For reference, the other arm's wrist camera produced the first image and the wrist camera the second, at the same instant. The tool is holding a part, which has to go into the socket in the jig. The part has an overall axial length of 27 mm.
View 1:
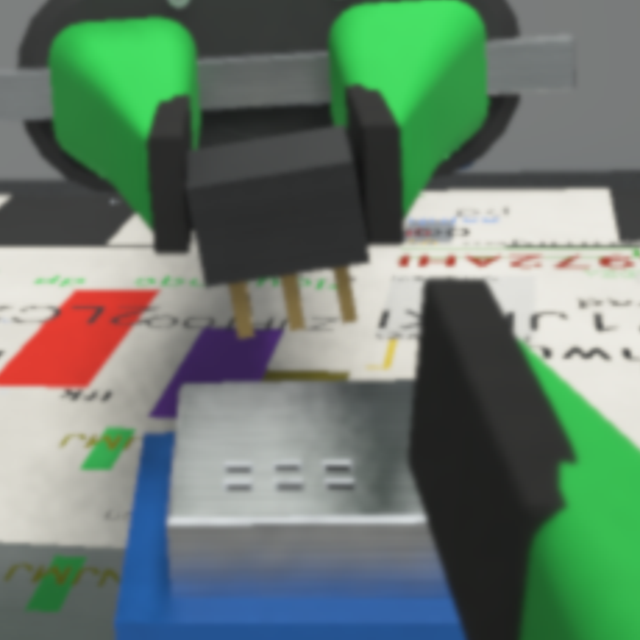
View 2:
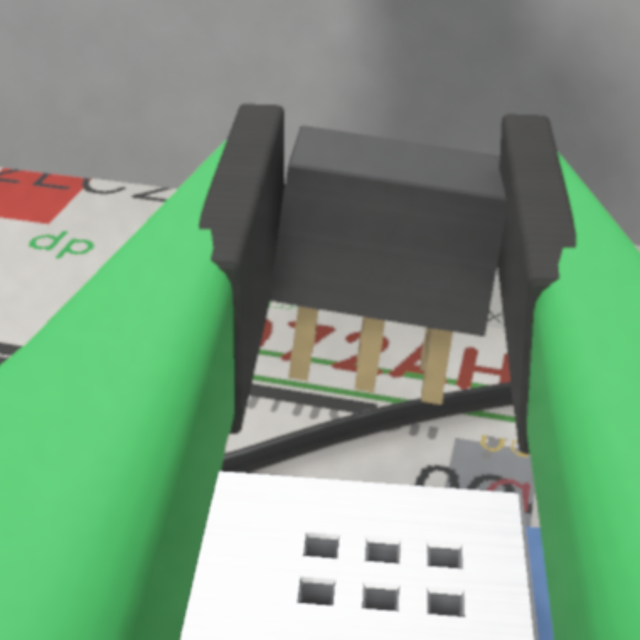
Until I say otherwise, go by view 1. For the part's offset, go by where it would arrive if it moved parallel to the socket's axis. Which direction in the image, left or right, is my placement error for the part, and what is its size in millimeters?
Right, 3 mm
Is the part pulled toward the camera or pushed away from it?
pulled
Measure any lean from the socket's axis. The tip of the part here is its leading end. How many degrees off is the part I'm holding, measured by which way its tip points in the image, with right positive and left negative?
7°
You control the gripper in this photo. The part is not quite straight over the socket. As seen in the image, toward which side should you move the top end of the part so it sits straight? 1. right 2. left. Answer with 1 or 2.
1
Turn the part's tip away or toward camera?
toward
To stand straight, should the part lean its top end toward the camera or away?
away
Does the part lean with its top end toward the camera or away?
toward
